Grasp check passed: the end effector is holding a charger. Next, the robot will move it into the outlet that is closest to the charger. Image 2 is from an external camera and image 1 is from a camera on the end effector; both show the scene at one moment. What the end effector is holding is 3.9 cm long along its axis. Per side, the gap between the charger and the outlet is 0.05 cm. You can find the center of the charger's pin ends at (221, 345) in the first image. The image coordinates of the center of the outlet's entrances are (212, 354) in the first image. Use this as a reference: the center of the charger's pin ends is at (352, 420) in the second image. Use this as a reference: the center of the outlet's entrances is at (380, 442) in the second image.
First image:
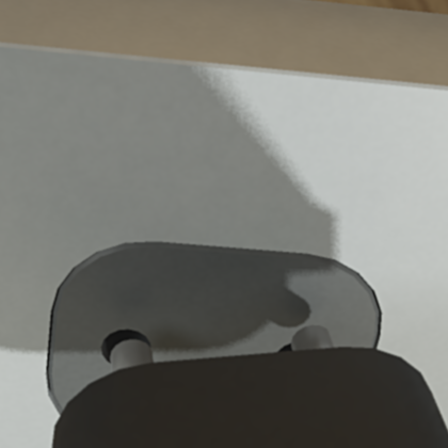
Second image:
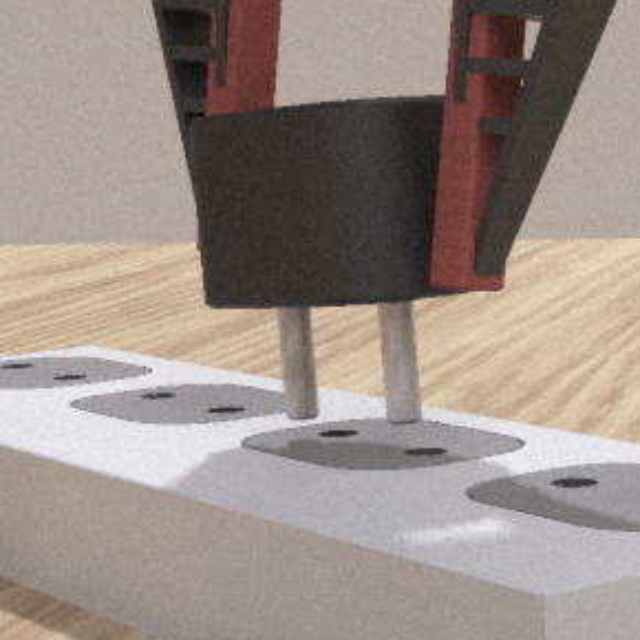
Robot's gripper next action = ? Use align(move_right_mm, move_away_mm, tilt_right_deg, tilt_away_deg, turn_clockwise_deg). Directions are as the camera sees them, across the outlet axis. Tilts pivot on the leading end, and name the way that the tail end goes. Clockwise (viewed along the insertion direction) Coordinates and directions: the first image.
align(-1.0, 4.0, -4, -1, 8)
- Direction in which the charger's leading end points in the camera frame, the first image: [-0.12, -0.52, 0.85]
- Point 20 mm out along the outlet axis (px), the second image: (375, 285)
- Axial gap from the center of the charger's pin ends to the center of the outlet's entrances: 3.3 mm
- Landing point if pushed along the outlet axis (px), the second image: (353, 446)
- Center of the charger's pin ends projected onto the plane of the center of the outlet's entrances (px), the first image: (219, 325)
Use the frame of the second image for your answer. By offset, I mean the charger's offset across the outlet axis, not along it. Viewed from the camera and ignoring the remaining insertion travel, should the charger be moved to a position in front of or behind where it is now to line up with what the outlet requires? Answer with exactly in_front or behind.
behind
